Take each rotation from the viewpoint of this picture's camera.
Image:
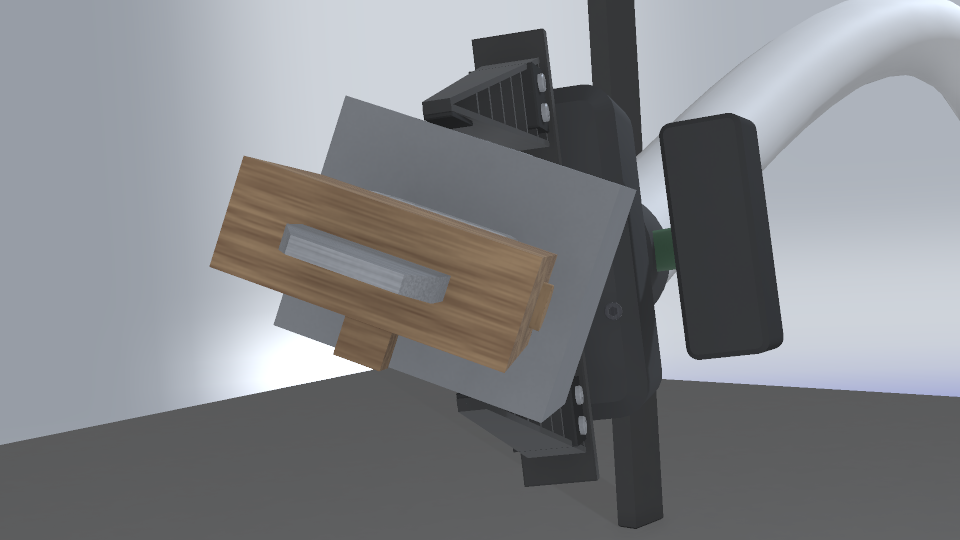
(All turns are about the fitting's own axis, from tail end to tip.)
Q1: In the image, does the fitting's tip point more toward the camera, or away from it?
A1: Toward

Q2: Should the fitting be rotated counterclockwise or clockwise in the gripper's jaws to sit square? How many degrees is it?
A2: 26° counterclockwise

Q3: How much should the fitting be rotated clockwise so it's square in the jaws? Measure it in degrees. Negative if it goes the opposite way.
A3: -26
